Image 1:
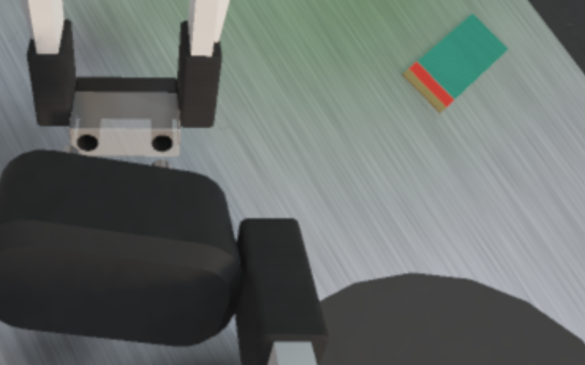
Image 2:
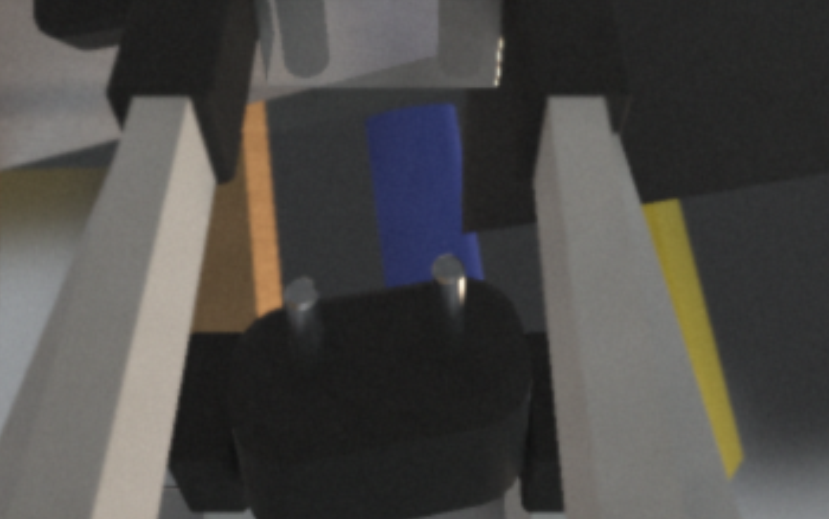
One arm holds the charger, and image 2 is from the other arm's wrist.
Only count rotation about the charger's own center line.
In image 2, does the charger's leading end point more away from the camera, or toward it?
Toward

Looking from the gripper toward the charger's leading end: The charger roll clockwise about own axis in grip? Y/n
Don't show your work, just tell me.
Yes
